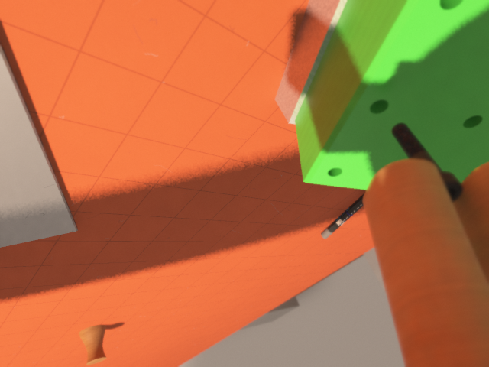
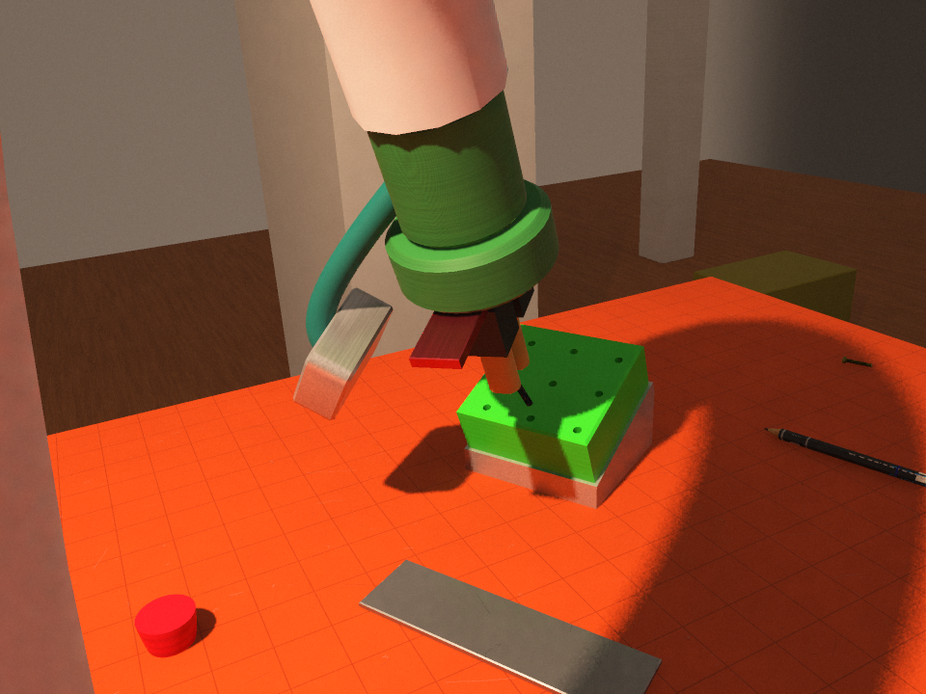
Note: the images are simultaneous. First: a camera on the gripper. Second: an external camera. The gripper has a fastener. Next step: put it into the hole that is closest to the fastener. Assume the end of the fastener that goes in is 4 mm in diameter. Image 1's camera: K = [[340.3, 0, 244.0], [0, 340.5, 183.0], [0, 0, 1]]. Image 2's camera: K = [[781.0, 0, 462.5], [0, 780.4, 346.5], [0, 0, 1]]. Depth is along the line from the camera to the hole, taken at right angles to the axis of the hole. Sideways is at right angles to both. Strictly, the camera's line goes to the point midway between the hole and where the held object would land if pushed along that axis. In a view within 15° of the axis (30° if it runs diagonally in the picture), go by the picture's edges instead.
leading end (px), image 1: [399, 129]
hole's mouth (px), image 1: [379, 106]
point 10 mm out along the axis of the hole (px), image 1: [388, 133]
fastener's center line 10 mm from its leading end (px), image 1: [414, 150]
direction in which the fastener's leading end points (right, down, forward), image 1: [-0.01, -0.62, 0.79]
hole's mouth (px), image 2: [530, 418]
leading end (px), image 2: [529, 404]
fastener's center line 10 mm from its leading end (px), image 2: [521, 391]
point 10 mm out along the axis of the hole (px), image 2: [527, 405]
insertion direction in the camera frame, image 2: [0.24, 0.75, 0.62]
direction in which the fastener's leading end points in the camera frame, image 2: [0.48, 0.73, 0.49]
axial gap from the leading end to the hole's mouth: 0.0081 m
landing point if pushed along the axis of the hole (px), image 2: [532, 414]
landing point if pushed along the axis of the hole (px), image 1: [390, 107]
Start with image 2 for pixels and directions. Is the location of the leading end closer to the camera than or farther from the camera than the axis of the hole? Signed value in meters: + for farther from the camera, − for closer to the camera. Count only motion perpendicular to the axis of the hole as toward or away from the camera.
0.0028
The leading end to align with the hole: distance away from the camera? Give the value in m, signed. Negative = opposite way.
-0.0028
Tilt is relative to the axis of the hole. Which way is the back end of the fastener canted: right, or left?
It's canted left.
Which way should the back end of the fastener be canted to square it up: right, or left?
It should be canted right.
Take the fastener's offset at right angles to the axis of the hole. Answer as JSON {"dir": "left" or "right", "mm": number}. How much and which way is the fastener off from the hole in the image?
{"dir": "right", "mm": 1.7}
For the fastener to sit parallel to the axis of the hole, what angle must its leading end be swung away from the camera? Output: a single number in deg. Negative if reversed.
7
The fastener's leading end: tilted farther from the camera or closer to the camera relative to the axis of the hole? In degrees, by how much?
7° closer
